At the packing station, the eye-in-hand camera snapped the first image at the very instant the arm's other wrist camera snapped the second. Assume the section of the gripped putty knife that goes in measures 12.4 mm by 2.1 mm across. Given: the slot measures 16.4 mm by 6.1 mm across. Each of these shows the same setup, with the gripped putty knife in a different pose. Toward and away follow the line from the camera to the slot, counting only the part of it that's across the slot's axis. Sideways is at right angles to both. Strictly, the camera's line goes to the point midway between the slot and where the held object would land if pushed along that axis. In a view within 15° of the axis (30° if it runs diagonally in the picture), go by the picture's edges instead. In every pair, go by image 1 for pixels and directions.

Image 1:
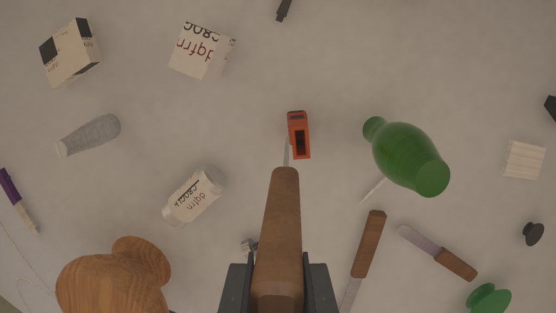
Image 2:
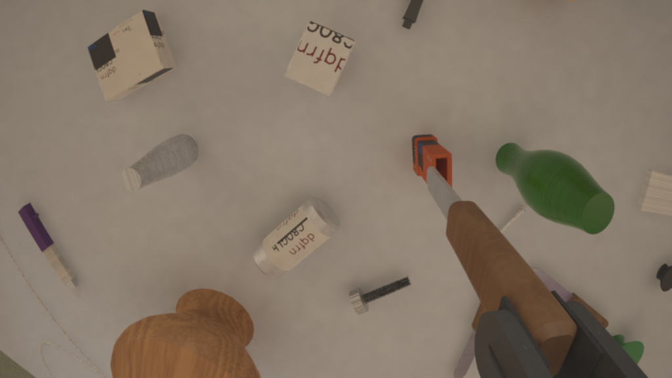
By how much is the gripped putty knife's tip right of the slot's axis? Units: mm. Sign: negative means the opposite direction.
-8.3
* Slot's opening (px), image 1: [300, 143]
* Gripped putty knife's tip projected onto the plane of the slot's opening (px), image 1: [287, 143]
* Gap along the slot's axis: 1.1 mm

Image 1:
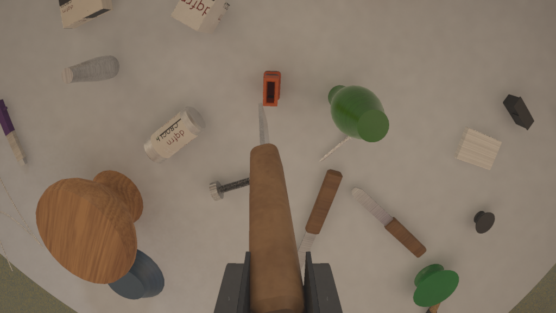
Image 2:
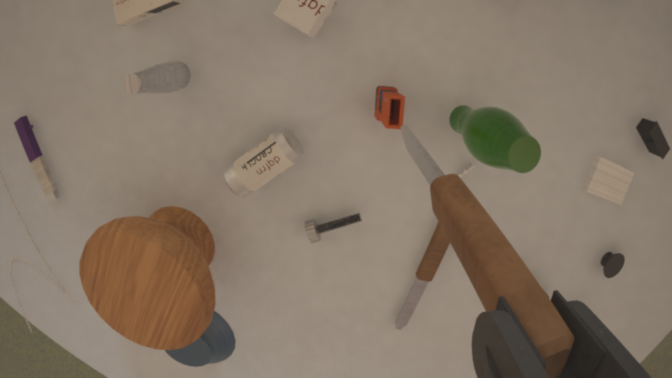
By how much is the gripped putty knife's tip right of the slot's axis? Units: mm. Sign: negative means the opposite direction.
-3.7
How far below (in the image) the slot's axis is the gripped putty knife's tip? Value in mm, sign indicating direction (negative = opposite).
2.6
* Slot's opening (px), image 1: [270, 92]
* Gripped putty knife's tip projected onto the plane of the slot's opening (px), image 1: [265, 95]
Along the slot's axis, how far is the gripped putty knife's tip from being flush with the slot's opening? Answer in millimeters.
Hard to tell at this size: roughly 30 to 54 mm. A closer look would settle it.

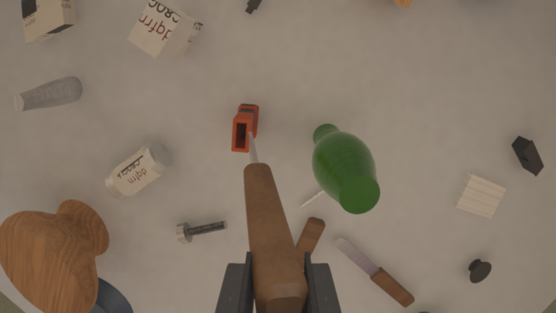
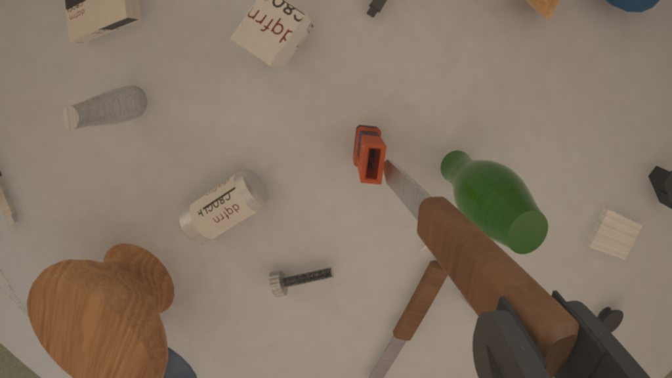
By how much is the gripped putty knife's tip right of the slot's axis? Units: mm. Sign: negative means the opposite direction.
5.7
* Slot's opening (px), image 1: [240, 136]
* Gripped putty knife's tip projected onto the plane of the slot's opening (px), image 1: [250, 137]
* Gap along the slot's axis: 1.6 mm

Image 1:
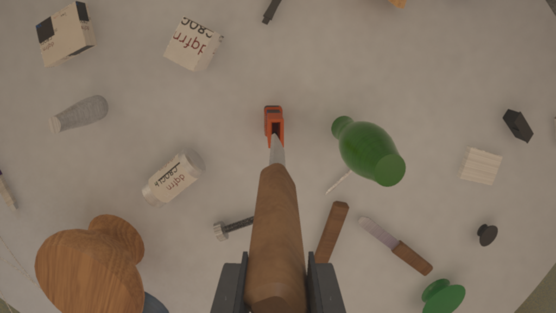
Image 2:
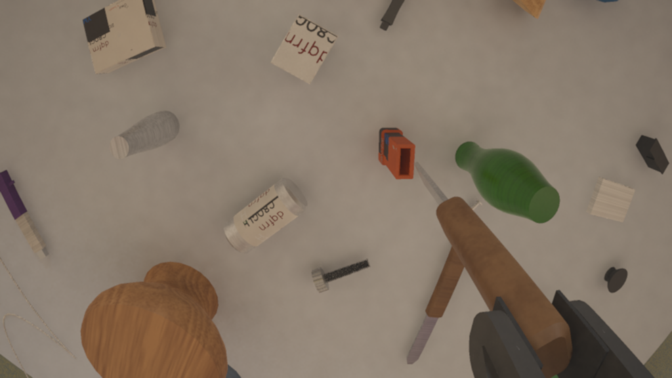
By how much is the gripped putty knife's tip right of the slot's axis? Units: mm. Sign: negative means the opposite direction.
-0.2
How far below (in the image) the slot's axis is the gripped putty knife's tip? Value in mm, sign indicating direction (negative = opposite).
-3.3
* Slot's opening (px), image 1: [276, 133]
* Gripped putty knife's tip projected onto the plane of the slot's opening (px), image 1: [275, 129]
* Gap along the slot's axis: 26.0 mm

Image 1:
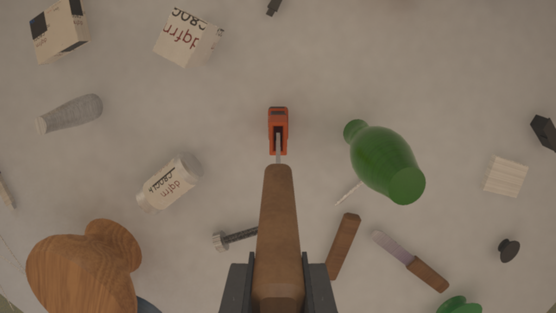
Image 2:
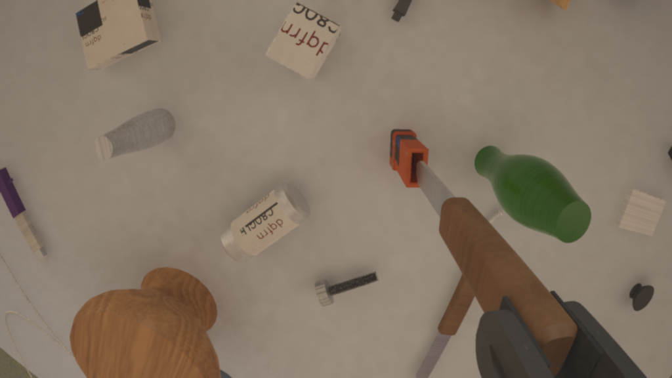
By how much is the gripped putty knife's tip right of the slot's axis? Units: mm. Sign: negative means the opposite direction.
0.0
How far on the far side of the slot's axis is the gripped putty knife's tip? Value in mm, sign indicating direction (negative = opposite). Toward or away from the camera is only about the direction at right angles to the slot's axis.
0.0
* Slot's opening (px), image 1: [278, 139]
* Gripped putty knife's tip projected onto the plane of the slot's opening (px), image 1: [278, 139]
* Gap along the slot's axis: 0.5 mm

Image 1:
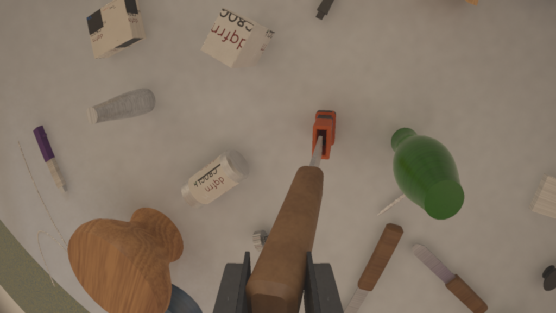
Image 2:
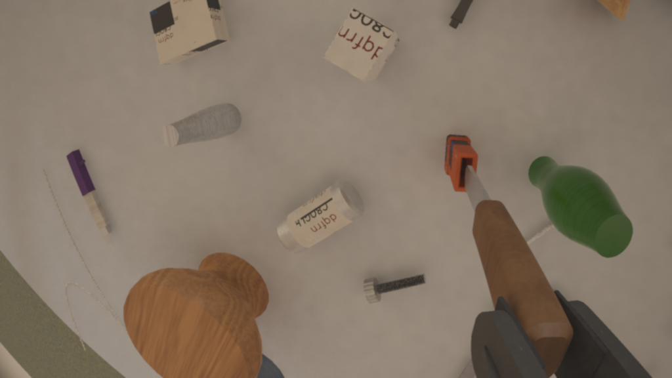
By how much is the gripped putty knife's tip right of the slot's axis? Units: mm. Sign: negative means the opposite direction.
0.1
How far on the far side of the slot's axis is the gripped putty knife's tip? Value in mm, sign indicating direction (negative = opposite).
0.0
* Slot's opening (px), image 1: [321, 142]
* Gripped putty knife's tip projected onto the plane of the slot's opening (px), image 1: [321, 142]
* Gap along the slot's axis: 0.2 mm
